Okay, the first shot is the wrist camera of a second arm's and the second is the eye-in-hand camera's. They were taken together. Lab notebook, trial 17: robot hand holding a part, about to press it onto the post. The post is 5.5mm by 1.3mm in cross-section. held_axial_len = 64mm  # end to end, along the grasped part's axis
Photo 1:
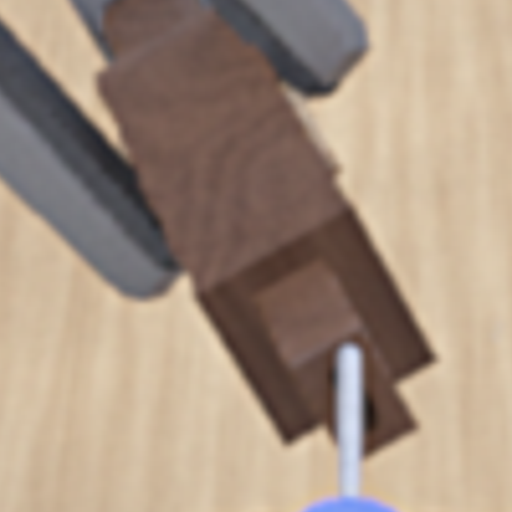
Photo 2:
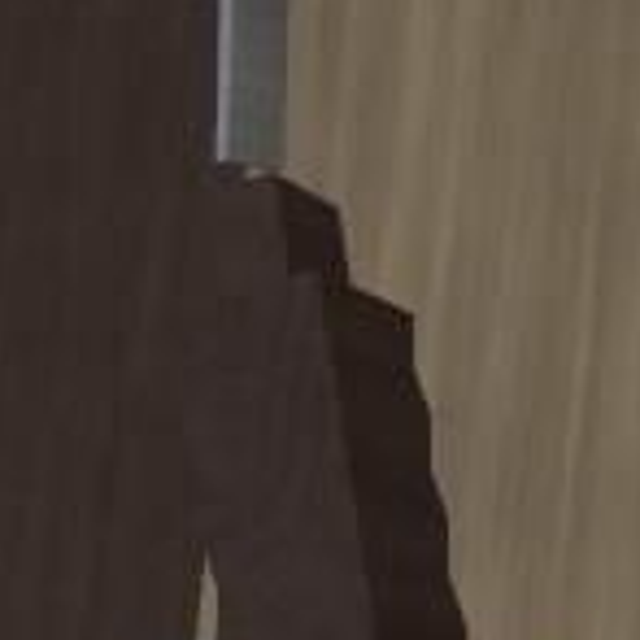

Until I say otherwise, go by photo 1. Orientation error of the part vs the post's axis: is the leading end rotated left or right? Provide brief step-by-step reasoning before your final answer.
Leading end at x=356, y=399
50 mm back along its center line: x=177, y=64
If it were straight, that would be at x=354, y=42
The difference has a component of 177.2 px left
At about 12.93 px/mm, that's 177.2 / 12.93 = 13.7 mm
Its rear end leans asin(13.7 / 50) = 16° that way, so its leading end points right
Answer: Right
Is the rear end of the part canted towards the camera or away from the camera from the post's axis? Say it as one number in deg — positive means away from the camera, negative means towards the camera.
1
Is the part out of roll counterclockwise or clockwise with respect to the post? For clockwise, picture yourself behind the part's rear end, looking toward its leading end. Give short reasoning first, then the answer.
Across its leading end, its midline runs from x=319, y=420 to x=393, y=378
Matched to the post, that would run from x=315, y=405 to x=396, y=392
So it's rolled about 25° clockwise
Answer: Clockwise
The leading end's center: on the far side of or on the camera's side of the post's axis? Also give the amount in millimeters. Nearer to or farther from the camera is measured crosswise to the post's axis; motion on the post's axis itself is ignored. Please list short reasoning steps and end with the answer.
Photo 1: leading end at x=356, y=399, post at x=349, y=384
Photo 2: leading end at x=274, y=199, post at x=250, y=165
Let g be the gap along the axis, d the offset away from photo 1's camera, and s the offset to the right in photo 1
s ≈ 0.4 mm
In photo 1 it looks -0.9 mm out along the axis: 0.55 g - 0.84 d = -0.9
In photo 2 it looks 2.2 mm out along the axis: 0.98 g + 0.1 d + 0.15 s = 2.2
Solving: g = 1.9 mm, d = 2.3 mm
Answer: Far side, 2.3 mm
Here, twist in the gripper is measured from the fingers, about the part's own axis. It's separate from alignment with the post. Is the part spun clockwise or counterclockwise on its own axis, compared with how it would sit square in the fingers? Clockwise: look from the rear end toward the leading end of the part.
Counterclockwise
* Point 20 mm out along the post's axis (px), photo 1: x=349, y=222
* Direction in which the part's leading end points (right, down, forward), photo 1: [0.27, 0.57, -0.78]
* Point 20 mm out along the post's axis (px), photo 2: x=243, y=455
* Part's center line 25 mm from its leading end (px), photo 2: x=329, y=542
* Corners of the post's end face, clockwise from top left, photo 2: x=212, y=161, x=223, y=159, x=287, y=169, x=276, y=171
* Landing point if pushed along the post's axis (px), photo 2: x=275, y=170
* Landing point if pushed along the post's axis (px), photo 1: x=356, y=416
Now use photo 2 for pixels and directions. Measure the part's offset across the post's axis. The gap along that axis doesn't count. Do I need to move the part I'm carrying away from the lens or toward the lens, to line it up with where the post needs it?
I need to move it toward the lens.
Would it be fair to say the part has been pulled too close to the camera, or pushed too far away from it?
pushed
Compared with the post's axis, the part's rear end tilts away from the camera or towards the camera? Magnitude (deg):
Towards, 13°
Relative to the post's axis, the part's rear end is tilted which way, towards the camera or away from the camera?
Towards
